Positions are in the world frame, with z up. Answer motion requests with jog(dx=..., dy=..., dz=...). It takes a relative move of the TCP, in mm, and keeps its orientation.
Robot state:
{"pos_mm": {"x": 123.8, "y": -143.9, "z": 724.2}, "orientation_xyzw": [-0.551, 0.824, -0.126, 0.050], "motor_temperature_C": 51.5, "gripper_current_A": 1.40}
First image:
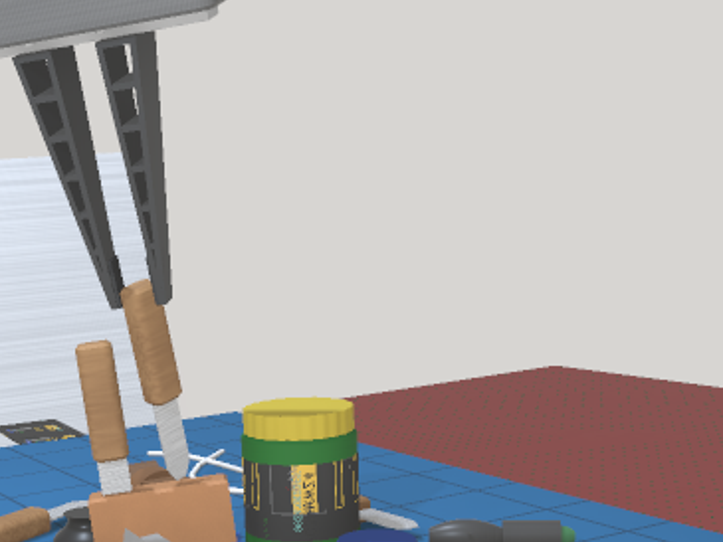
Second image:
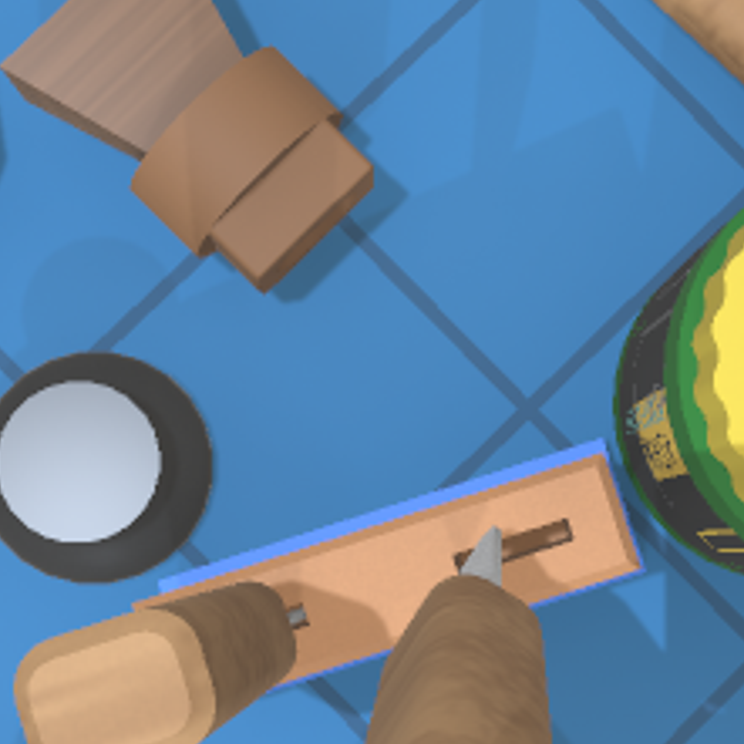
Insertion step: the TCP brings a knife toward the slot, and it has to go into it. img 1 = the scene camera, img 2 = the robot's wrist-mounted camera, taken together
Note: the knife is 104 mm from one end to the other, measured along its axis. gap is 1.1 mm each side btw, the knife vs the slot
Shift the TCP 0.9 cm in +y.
jog(dx=0.0, dy=9.0, dz=0.0)
